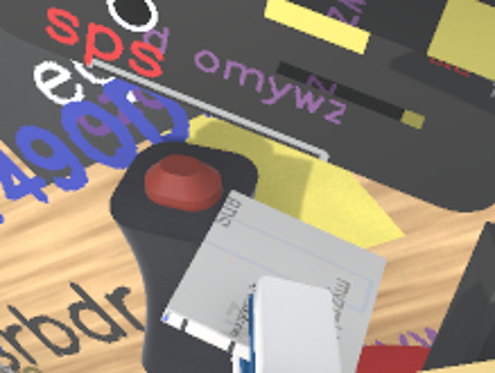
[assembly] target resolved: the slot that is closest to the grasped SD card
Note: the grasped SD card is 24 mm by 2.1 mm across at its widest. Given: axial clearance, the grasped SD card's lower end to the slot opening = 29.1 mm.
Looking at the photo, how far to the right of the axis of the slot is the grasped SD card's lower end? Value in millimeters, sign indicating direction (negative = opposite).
2

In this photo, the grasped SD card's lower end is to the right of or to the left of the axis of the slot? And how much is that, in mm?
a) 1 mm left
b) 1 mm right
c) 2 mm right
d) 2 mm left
c

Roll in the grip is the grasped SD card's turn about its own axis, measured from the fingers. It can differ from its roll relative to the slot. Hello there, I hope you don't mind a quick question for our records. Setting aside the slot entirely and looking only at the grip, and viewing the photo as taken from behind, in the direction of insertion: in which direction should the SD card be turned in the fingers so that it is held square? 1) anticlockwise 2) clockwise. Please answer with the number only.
1

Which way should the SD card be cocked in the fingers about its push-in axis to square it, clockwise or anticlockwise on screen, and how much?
anticlockwise, 4°

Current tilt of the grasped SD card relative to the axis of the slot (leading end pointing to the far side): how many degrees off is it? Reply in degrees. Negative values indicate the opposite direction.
19

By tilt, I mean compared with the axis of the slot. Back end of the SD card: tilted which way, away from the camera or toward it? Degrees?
Toward the camera, 19°

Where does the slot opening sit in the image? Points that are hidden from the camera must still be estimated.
(349, 94)

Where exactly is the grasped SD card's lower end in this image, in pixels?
(306, 229)

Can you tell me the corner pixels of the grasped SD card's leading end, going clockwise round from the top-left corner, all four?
(232, 189), (387, 258), (381, 269), (227, 200)

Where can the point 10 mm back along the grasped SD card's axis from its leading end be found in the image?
(292, 264)

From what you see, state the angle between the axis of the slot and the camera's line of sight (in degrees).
44

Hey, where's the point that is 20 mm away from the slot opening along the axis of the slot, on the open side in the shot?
(310, 179)

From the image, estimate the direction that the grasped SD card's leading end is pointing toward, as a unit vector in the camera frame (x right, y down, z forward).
[0.26, -0.36, 0.90]

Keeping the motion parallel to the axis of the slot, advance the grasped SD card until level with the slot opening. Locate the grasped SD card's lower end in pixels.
(364, 99)

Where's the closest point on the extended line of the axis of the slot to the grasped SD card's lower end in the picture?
(290, 223)
